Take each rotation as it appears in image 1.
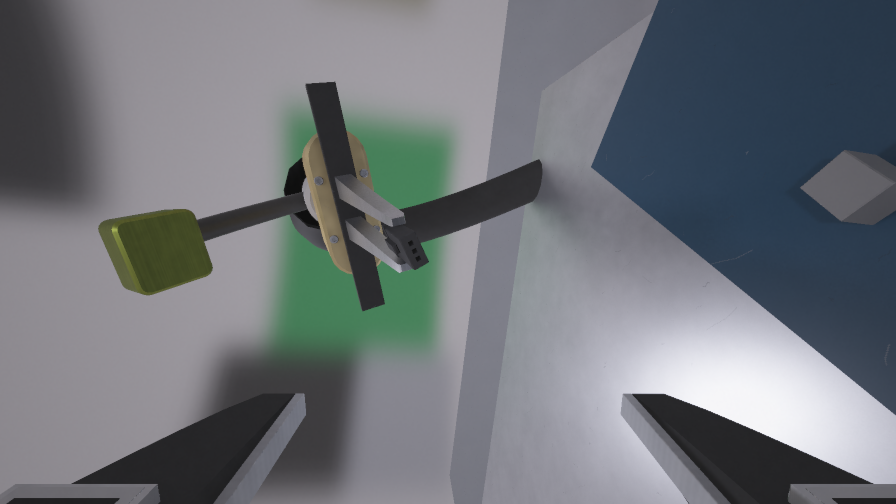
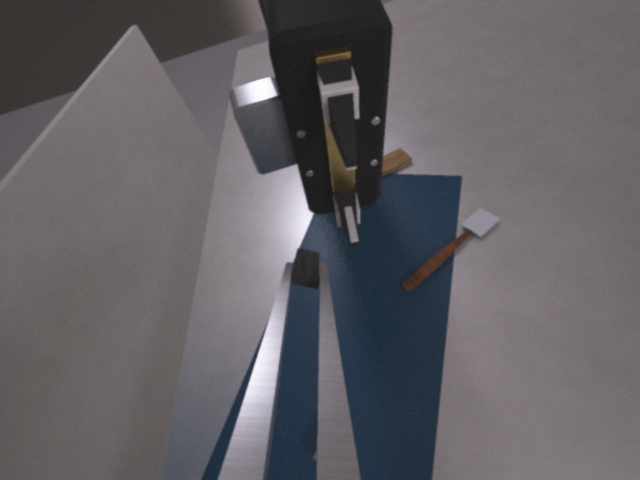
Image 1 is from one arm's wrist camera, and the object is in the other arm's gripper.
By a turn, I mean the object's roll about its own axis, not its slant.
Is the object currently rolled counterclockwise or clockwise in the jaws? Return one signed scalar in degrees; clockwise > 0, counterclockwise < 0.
-14.8
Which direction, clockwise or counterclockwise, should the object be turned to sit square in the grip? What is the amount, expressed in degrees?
14.8° clockwise
